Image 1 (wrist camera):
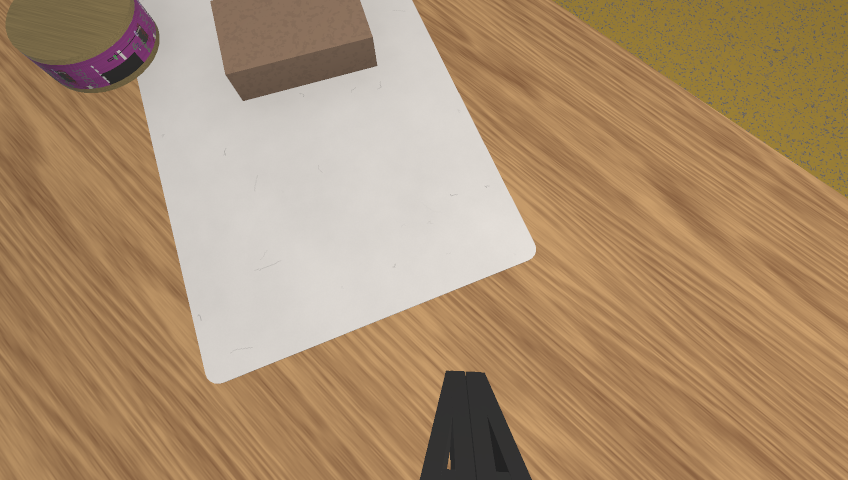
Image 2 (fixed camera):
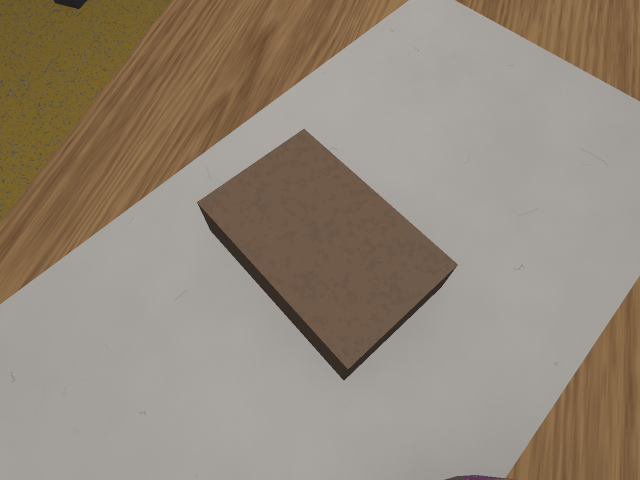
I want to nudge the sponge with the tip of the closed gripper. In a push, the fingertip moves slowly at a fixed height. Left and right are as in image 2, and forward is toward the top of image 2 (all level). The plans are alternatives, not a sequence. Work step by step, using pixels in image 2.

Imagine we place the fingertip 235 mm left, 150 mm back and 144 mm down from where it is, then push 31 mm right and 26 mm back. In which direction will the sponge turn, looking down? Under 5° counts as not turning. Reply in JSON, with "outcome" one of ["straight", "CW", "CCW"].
Center of mass: [322, 246]
Path: [213, 157] to [271, 200]
The line of the push goes through the center of mass.
That leaves almost no lever to turn it.
Answer: {"outcome": "straight"}

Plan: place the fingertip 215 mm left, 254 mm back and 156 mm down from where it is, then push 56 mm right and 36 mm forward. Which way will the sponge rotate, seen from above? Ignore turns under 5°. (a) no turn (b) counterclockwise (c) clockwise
Center of mass: [322, 246]
Path: [237, 367] to [361, 290]
Looking along the push, its line passes 28 mm right of the center of mass.
Pushing on the right turns it counterclockwise.
Answer: b
